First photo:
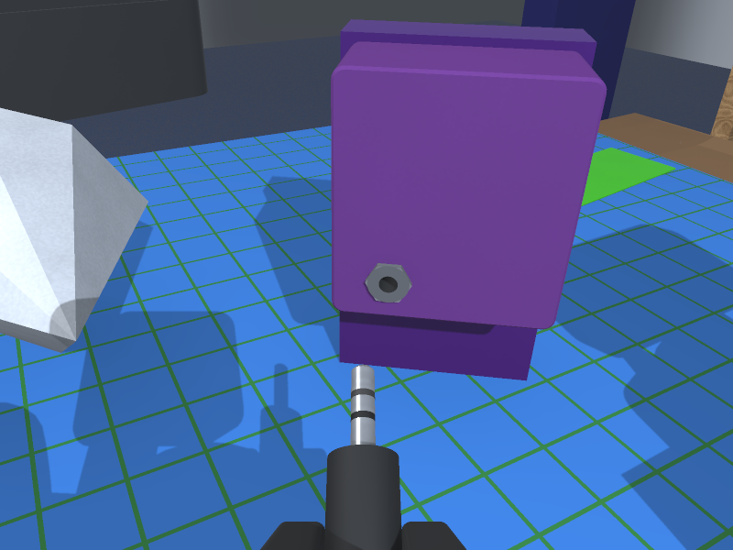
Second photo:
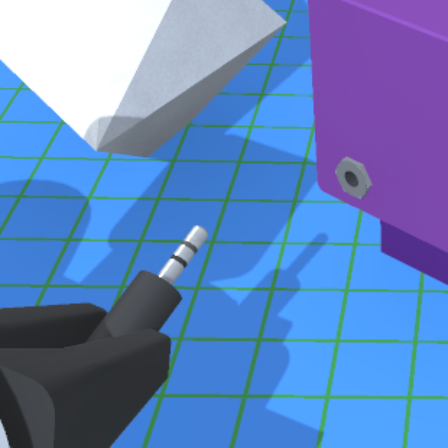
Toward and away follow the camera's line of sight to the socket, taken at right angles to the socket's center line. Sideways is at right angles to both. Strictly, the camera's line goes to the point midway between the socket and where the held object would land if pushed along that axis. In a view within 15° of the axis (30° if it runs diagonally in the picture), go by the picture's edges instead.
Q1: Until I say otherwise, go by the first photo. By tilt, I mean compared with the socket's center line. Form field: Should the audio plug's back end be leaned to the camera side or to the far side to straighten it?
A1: The back end should be leaned 21.0° to the camera side.

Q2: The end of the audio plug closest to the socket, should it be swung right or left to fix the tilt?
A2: It should be swung right.

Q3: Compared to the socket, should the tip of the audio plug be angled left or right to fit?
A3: Right.

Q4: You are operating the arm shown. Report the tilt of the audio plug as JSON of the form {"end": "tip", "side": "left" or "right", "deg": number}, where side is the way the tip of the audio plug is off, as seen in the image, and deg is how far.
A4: {"end": "tip", "side": "left", "deg": 9.6}

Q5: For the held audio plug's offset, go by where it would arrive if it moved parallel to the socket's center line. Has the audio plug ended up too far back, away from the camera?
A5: No

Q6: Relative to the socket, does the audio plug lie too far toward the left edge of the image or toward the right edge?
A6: It lies too far toward the left edge.

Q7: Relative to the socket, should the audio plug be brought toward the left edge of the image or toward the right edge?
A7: It should be brought toward the right edge.
